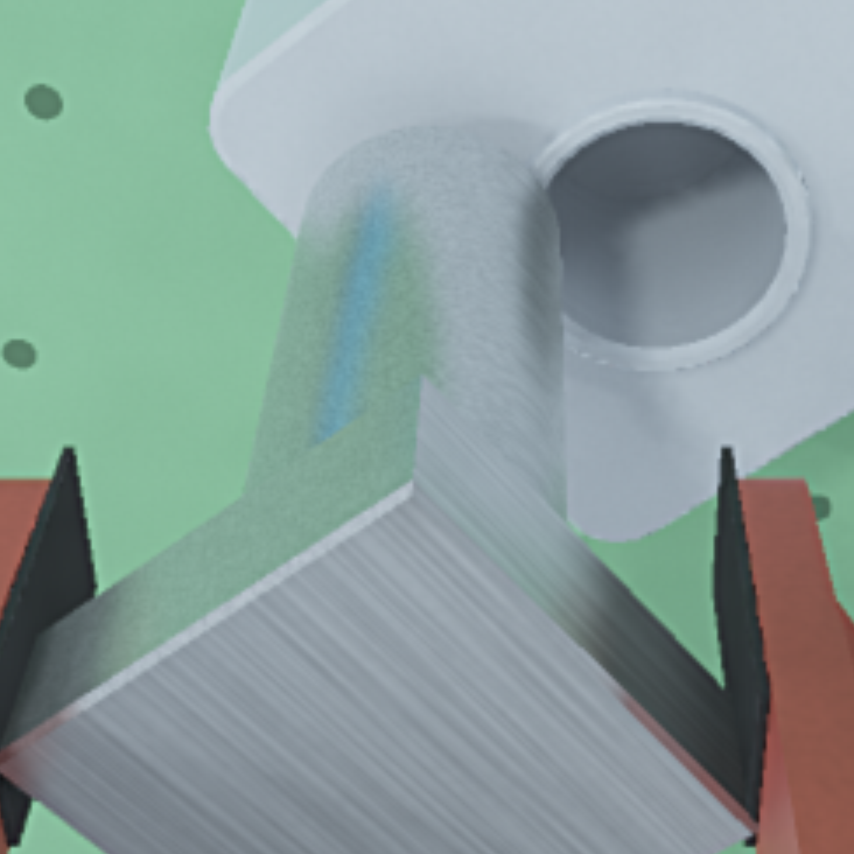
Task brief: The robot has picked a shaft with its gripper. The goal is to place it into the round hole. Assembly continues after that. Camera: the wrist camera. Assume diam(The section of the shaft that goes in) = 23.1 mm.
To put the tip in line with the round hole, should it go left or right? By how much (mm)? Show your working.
Tip at (431, 235), round hole at (659, 243)
Gap along the axis ≈ 2.4 mm
Pushed straight in, it lands at (432, 223)
Its miss has a component of 227.0 px left
Scale that way ≈ 11.02 px/mm
Offset = 227.0 / 11.02 = 20.6 mm
Final answer: right, 20.6 mm

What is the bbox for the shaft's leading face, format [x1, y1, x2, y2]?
[325, 137, 537, 327]

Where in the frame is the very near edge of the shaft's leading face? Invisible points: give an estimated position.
(426, 137)

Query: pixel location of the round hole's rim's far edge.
(657, 352)

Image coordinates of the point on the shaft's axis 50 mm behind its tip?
(399, 582)

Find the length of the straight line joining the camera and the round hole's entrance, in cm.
17.5 cm
